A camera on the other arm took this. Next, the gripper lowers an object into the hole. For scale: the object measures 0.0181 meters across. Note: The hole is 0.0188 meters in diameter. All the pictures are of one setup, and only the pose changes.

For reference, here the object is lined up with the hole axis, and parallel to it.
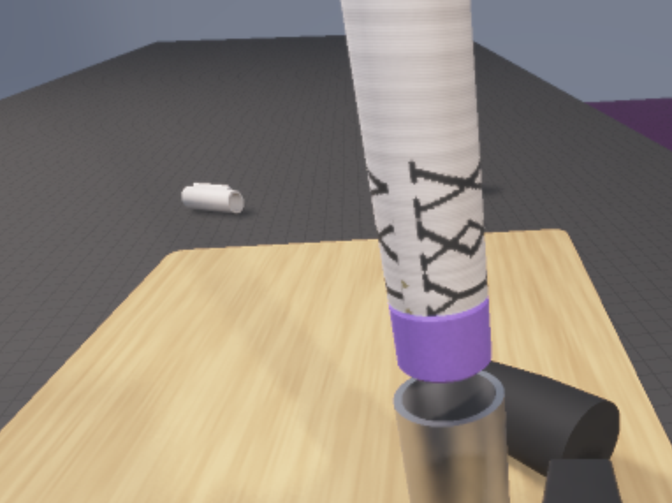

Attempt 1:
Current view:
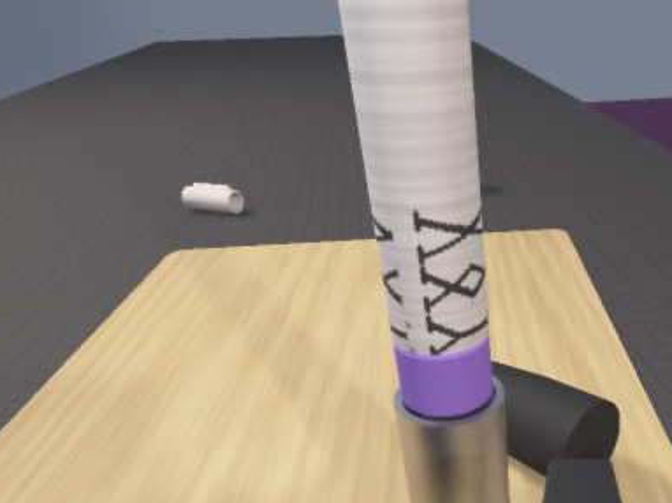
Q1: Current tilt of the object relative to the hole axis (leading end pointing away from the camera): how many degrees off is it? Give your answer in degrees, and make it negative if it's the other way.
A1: 0
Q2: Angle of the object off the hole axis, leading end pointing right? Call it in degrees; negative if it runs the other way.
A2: 0
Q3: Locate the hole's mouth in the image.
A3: [449, 394]
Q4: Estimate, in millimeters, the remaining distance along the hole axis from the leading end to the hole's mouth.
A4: 0 mm

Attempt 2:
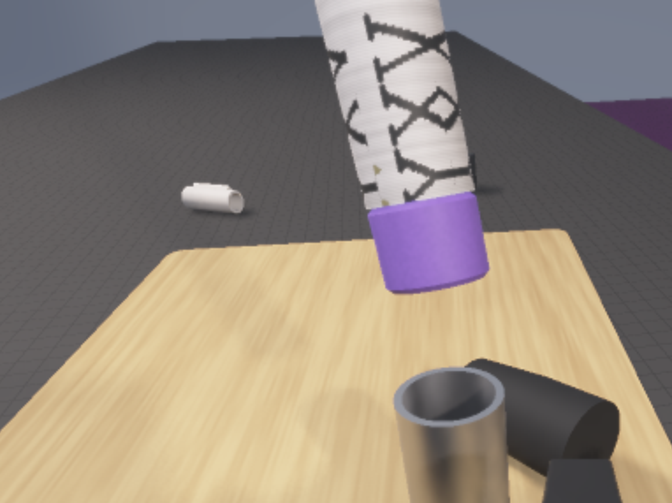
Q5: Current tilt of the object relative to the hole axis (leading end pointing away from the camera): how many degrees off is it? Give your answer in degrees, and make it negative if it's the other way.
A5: -15
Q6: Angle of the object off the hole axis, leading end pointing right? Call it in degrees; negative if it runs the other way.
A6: 6
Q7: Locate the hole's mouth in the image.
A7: [449, 394]
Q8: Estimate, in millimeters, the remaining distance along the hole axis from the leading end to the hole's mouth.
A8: 25 mm

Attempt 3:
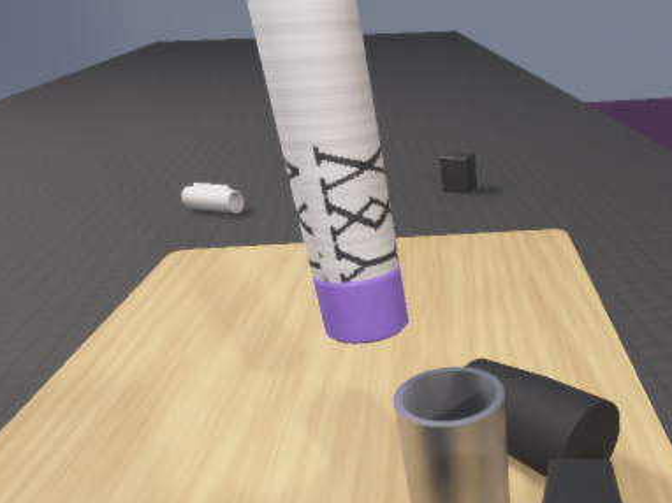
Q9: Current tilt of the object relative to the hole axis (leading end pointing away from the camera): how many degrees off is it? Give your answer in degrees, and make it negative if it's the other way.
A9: -4
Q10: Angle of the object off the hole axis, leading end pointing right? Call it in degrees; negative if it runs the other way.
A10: 1
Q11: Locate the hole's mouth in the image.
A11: [449, 394]
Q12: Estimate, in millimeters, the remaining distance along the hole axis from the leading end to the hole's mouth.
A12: 5 mm

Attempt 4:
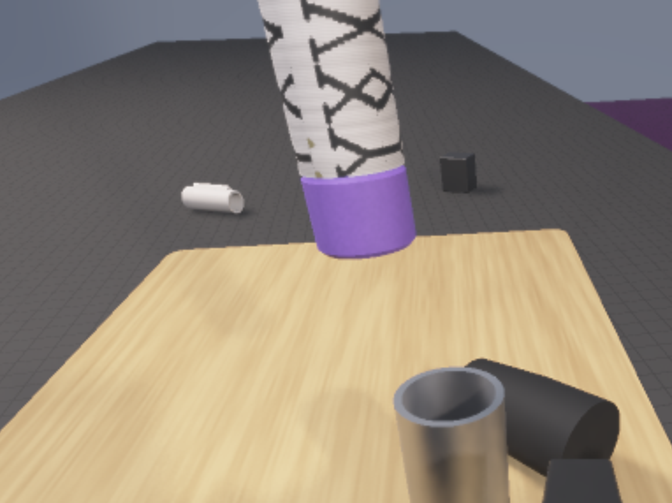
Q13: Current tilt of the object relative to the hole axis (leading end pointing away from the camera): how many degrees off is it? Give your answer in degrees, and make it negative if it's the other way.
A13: -4
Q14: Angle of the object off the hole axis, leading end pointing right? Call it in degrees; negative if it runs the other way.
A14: 2
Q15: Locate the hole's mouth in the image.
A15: [449, 394]
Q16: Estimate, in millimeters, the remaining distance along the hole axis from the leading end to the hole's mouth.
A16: 28 mm

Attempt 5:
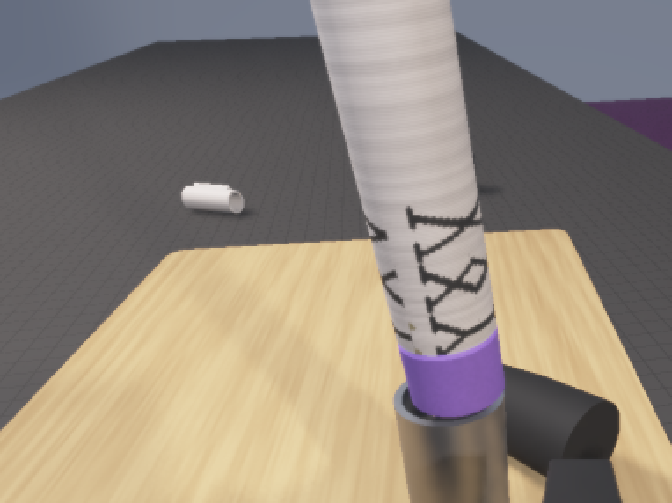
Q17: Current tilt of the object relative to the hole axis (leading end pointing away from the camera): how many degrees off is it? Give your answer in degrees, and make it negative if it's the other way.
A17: 2
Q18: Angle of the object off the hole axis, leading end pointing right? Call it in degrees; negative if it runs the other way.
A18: 5
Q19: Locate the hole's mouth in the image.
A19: [449, 394]
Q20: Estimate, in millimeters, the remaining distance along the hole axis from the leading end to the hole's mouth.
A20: 3 mm

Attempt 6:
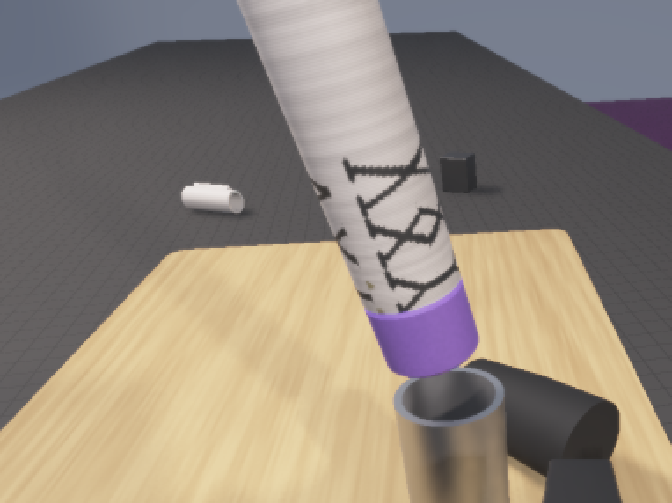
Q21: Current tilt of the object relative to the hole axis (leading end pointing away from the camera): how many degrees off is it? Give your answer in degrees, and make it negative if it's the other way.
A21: 1
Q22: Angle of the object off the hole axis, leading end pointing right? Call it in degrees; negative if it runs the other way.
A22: 11
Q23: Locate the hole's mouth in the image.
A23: [449, 394]
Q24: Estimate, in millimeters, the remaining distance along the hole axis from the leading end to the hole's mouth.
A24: 10 mm

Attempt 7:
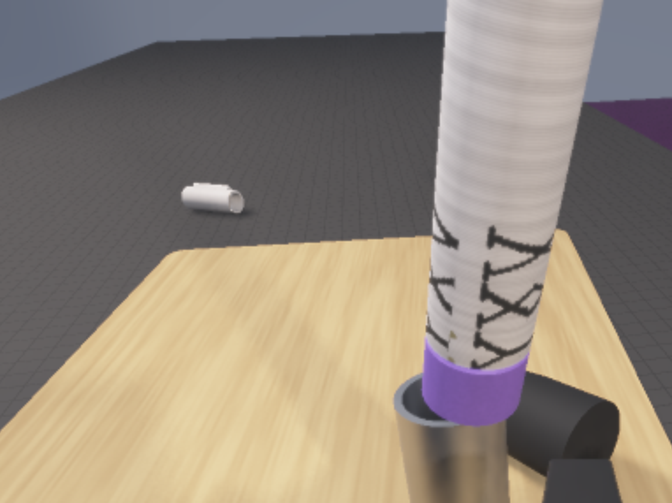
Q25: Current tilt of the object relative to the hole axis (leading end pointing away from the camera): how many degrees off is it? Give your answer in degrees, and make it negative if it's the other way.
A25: 11
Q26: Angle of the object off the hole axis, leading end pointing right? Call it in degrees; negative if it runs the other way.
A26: -9
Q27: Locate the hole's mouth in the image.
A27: [449, 394]
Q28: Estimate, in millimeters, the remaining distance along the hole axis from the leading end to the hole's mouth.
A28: 5 mm
